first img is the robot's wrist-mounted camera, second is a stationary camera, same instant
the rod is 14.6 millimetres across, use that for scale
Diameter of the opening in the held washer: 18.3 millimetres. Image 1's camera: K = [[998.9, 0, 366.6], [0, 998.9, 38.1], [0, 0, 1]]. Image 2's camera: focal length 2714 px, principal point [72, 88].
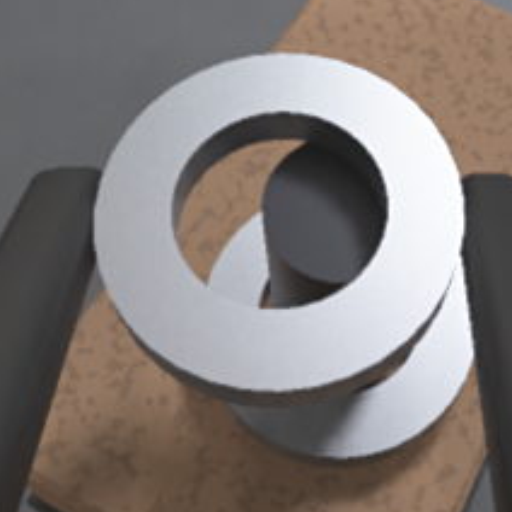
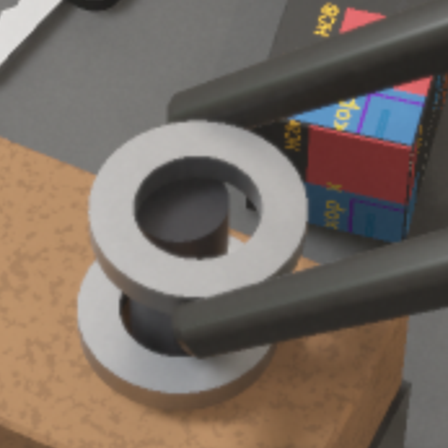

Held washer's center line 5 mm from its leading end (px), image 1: [280, 204]

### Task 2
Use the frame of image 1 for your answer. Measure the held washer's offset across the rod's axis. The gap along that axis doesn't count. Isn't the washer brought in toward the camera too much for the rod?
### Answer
Yes
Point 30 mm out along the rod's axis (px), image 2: [178, 66]
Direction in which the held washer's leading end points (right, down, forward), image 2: [0.03, 0.64, 0.77]
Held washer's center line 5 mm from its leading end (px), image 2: [197, 207]
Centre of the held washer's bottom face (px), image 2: [197, 228]
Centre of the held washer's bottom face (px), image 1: [282, 230]
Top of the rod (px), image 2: [178, 200]

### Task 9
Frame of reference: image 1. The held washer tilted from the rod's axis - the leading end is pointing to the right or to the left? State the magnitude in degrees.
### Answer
Left, 0.3 degrees
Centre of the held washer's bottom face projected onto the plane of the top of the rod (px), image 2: [197, 229]
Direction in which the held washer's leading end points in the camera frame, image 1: [-0.04, 0.58, 0.81]
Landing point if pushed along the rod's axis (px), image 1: [282, 231]
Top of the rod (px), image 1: [342, 205]
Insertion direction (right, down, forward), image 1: [-0.03, 0.58, 0.81]
